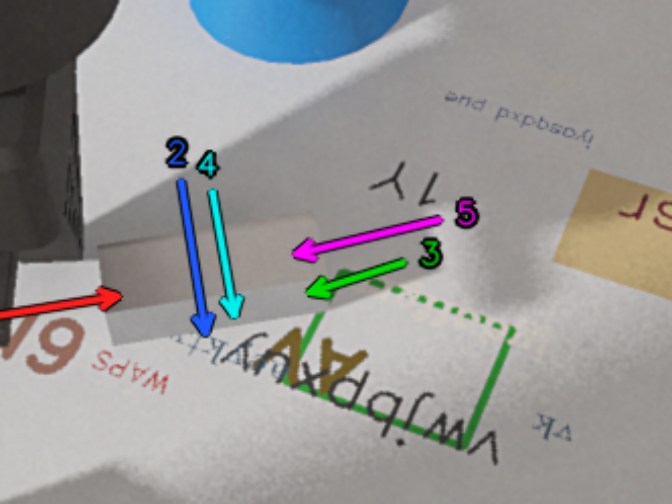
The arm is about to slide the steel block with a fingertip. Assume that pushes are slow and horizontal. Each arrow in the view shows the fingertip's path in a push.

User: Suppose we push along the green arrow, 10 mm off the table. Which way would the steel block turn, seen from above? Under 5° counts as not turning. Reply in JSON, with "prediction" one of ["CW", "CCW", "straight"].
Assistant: {"prediction": "CW"}
